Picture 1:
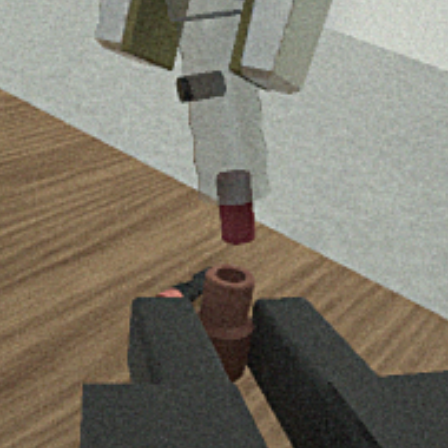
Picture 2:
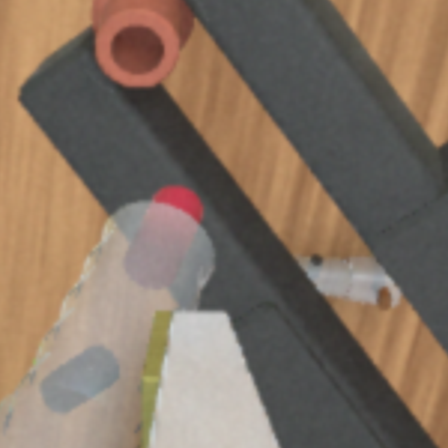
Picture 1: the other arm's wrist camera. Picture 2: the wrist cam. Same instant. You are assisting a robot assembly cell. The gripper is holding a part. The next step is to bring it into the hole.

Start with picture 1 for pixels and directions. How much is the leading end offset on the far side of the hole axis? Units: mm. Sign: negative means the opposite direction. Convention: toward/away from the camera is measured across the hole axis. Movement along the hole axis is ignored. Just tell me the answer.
-14.2
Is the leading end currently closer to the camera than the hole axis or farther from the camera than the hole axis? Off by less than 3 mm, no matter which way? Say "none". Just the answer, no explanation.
closer
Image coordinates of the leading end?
(239, 238)
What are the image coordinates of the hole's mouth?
(231, 275)
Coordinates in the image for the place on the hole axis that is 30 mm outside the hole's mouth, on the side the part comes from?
(253, 130)
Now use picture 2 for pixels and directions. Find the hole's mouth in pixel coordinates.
(137, 49)
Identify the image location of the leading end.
(178, 206)
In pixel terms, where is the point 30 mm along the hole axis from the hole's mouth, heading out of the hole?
(117, 167)
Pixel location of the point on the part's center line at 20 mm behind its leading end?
(126, 316)
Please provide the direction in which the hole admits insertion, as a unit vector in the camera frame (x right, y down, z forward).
[0.04, -0.43, 0.90]
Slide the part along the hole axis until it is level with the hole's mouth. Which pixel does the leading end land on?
(182, 149)
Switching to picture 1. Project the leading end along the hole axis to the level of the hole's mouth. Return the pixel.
(226, 309)
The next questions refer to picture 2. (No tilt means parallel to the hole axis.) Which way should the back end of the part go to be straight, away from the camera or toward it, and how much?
Toward the camera, 7 degrees.
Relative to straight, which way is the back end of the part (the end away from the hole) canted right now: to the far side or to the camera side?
Far side
